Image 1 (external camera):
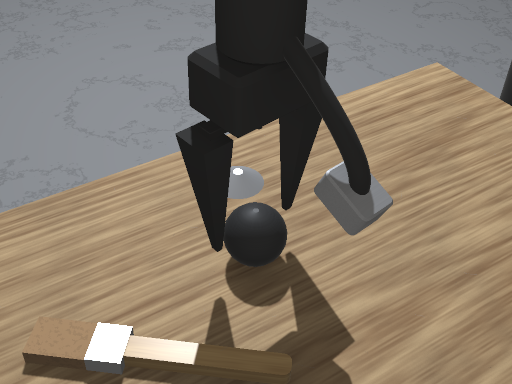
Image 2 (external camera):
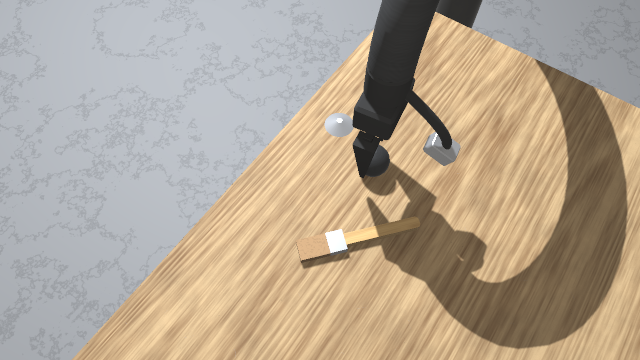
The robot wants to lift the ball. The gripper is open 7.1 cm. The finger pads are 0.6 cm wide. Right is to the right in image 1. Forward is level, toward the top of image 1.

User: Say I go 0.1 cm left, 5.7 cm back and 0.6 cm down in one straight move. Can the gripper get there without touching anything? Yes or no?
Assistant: No
